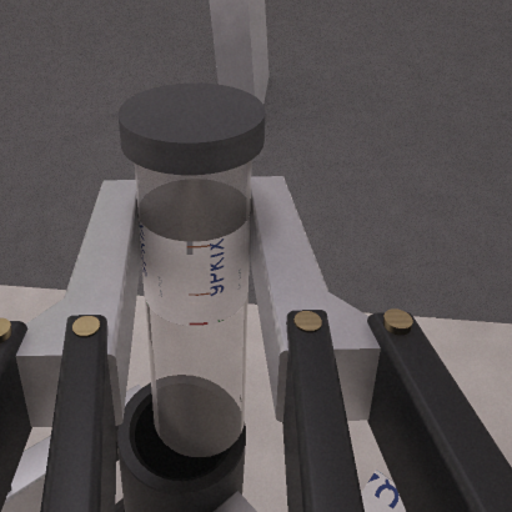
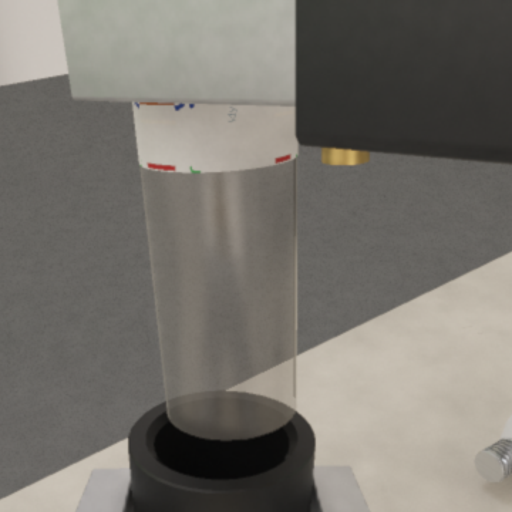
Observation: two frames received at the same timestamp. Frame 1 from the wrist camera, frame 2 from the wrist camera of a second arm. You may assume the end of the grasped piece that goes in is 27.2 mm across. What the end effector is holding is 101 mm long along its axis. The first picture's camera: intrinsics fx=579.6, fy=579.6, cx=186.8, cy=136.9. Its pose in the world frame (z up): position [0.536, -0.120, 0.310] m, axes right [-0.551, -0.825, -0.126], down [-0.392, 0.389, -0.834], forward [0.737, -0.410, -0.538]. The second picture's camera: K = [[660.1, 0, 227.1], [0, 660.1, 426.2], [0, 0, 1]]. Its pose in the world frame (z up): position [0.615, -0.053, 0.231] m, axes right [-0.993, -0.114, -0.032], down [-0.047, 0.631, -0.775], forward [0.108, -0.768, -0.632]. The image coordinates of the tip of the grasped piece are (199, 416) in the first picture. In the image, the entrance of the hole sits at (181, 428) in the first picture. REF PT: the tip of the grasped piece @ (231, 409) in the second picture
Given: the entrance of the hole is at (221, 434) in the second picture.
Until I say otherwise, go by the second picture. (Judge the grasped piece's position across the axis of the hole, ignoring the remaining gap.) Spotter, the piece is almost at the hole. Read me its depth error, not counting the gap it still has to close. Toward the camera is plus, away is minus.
-5.2 mm
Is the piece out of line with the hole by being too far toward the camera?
No
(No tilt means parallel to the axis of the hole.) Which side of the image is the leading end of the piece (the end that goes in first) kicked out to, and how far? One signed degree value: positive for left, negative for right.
-3°
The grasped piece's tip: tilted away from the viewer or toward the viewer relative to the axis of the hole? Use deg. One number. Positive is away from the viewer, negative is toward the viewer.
-1
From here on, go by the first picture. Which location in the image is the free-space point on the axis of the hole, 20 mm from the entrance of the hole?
(180, 384)
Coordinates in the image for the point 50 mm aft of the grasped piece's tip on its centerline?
(195, 287)
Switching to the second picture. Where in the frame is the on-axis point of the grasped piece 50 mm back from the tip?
(218, 156)
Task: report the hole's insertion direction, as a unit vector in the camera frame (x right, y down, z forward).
[0.00, 0.85, 0.53]
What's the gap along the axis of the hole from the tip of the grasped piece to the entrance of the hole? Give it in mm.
2.9 mm
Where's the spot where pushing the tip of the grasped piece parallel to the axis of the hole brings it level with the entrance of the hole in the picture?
(231, 421)
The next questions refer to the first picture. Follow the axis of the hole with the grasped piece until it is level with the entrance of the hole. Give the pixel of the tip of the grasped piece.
(199, 423)
